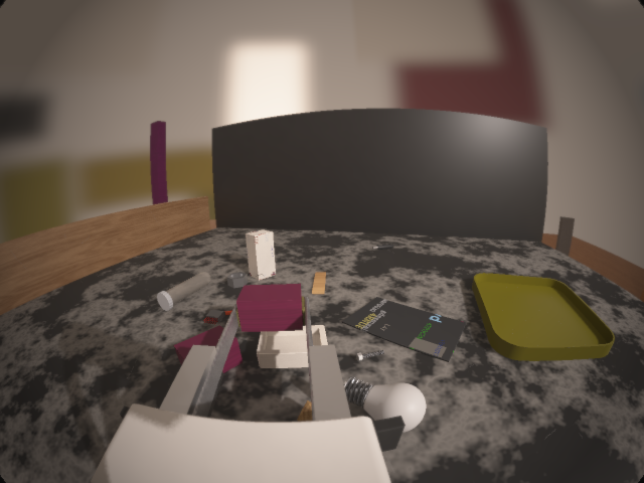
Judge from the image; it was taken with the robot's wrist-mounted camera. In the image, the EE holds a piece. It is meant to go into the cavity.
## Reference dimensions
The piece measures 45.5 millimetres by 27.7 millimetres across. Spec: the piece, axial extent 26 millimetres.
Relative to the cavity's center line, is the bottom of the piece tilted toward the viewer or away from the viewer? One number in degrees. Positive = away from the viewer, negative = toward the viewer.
0
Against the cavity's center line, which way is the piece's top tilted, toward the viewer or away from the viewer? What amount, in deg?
0°
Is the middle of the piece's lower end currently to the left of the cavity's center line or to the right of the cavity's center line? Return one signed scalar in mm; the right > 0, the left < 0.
-13.7
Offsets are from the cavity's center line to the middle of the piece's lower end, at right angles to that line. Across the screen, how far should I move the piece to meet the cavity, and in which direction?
13.7 mm to the right
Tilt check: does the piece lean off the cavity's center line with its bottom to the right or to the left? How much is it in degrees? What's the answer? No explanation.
0°
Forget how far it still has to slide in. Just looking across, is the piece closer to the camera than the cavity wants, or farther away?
closer
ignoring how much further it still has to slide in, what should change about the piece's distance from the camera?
make it farther
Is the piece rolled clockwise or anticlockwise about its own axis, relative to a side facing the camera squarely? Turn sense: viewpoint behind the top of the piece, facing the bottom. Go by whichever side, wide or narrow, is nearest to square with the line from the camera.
Clockwise
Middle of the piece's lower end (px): [273, 321]
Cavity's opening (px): [292, 338]
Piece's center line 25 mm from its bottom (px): [270, 292]
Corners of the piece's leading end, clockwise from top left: [248, 313], [302, 311], [303, 330], [241, 331]
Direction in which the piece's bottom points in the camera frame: [0.02, 0.97, 0.25]
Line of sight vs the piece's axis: 58°
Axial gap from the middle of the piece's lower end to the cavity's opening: 20.9 mm
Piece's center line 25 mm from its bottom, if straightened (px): [270, 292]
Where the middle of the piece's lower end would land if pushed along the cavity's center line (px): [276, 342]
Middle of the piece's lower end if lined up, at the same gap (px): [290, 317]
